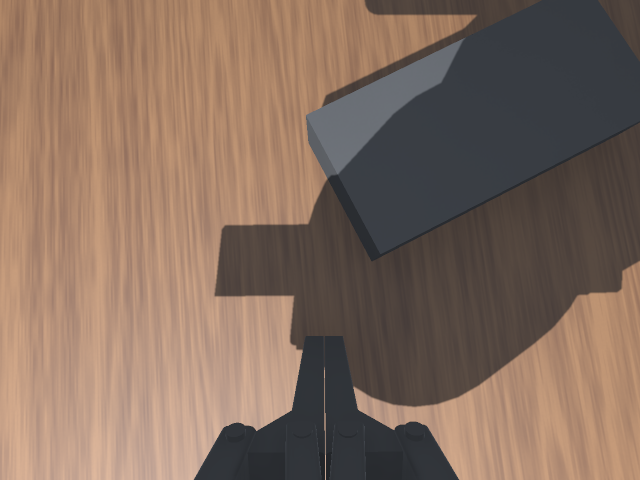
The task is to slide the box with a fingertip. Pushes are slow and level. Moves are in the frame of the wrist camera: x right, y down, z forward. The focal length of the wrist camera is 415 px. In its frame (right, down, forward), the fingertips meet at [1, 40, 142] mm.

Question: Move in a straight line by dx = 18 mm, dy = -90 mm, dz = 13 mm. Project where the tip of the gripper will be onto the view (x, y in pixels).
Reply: [372, 105]

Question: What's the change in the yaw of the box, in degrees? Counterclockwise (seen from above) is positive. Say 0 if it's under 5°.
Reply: -30

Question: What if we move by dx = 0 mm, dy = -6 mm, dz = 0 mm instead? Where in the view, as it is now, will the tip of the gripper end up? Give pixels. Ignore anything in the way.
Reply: [324, 339]

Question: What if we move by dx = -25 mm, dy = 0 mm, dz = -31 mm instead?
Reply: [231, 388]
